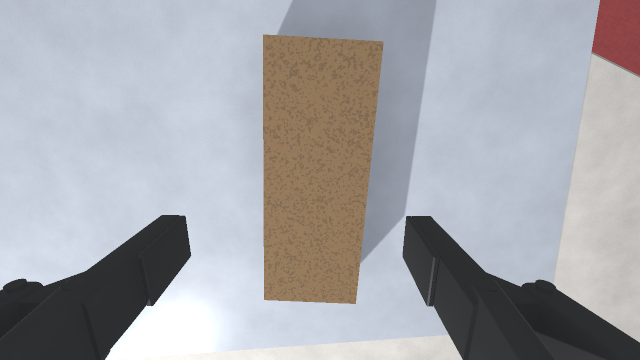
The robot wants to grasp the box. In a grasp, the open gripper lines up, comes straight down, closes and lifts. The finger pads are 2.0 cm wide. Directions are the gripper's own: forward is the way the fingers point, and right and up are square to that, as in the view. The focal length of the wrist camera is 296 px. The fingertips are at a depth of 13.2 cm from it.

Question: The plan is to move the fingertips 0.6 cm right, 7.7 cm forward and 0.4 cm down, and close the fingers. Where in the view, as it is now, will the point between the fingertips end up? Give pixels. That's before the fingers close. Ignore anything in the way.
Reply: (313, 189)

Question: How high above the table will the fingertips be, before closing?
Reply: 4.3 cm

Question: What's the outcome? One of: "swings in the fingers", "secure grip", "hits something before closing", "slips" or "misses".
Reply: misses

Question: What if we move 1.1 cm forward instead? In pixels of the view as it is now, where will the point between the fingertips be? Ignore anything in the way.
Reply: (298, 225)

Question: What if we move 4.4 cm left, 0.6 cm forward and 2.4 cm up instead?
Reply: (197, 180)

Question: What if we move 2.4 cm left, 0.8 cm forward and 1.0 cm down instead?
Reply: (248, 245)

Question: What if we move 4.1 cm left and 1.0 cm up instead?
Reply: (202, 214)
